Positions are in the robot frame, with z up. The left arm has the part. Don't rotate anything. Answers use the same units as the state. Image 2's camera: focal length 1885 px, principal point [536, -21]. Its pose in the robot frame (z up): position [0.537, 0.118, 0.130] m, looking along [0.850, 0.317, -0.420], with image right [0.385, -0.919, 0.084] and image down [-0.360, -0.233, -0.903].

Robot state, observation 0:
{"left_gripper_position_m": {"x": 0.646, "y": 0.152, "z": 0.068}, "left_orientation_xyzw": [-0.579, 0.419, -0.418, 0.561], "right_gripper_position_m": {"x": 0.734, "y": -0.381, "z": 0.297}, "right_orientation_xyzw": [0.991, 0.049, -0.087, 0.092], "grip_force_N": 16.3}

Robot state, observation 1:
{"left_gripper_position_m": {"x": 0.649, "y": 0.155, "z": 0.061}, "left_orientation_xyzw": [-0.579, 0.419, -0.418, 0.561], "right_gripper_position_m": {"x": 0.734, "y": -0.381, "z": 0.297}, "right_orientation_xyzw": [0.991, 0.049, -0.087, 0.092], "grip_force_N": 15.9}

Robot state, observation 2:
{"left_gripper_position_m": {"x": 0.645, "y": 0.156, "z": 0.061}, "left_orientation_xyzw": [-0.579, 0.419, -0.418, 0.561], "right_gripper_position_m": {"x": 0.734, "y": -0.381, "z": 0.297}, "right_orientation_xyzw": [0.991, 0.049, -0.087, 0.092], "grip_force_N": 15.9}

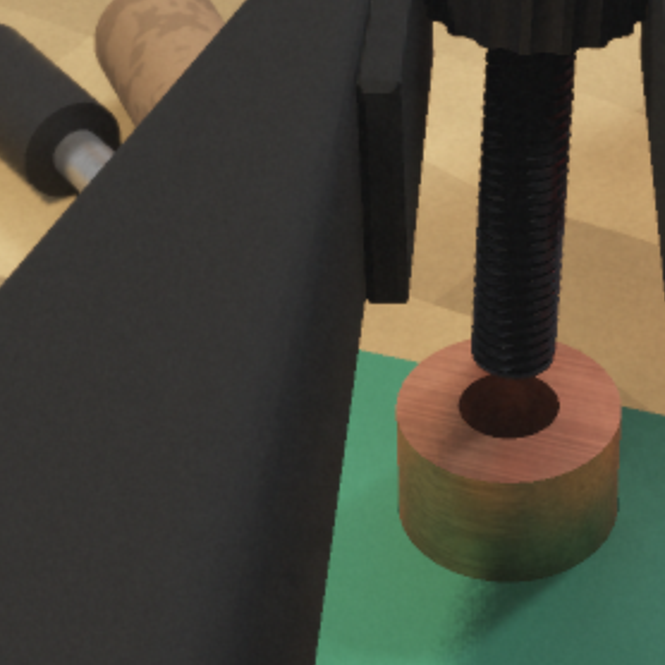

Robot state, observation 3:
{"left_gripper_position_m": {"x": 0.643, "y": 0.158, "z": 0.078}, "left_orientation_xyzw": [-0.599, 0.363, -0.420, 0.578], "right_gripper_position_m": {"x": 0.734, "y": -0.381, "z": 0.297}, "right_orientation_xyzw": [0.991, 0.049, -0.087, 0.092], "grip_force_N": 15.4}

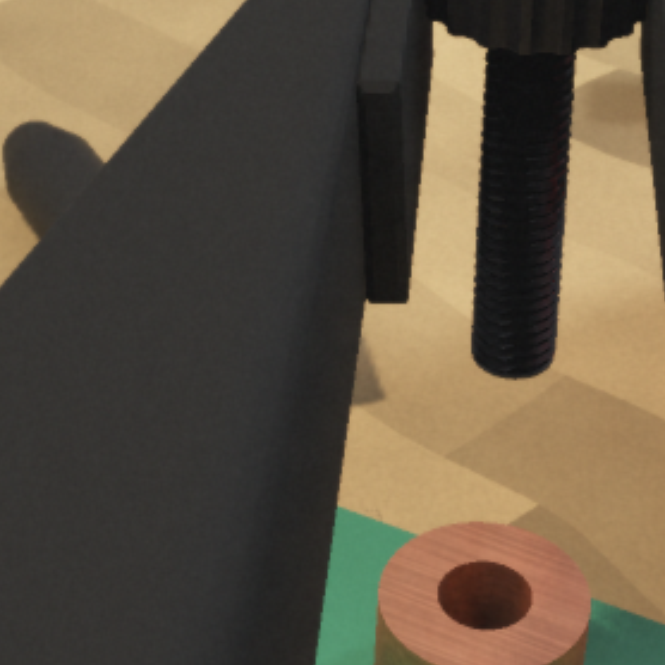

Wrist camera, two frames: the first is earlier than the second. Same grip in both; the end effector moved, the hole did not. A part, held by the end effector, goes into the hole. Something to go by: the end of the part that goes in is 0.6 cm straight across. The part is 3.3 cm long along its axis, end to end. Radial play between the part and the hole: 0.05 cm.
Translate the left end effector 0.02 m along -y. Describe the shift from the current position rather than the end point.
{"x": 0.000, "y": -0.020, "z": 0.000}
